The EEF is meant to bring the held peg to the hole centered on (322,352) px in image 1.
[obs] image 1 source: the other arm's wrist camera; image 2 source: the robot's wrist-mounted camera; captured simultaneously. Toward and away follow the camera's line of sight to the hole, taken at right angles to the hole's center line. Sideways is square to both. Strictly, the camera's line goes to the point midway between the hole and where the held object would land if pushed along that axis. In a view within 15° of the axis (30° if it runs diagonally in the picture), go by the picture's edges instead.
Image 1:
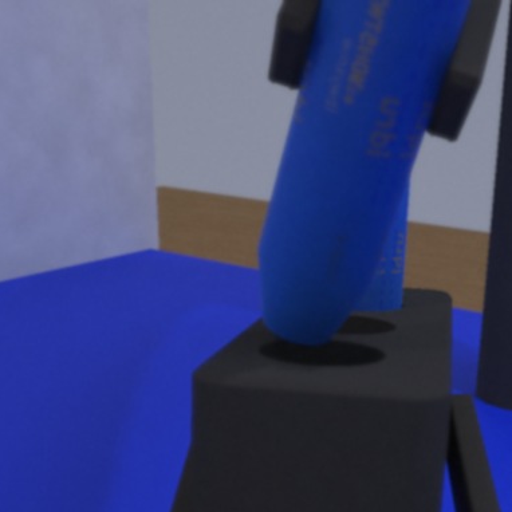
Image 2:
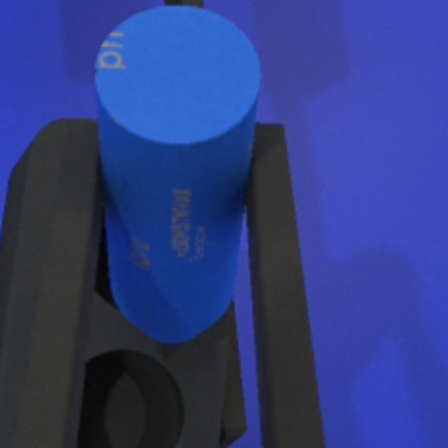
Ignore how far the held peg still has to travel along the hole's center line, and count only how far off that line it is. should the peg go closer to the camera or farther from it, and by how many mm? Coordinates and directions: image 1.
closer to the camera, 7 mm
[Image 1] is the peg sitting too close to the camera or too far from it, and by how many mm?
too far from the camera, 7 mm
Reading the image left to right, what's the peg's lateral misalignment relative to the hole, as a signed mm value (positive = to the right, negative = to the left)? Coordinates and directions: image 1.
-3 mm
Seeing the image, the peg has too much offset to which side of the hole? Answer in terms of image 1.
The left
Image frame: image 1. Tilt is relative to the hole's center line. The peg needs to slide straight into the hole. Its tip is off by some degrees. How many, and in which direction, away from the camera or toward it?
18 degrees, away from the camera.
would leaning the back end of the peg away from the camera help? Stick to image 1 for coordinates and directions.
yes
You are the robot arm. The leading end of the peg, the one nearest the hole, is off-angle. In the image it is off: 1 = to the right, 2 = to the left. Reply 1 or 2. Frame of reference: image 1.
2
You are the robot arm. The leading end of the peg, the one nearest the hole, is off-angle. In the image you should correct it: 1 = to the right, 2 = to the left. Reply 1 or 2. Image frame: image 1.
1
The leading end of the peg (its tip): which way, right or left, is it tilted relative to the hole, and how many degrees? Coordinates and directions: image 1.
Left, 13°
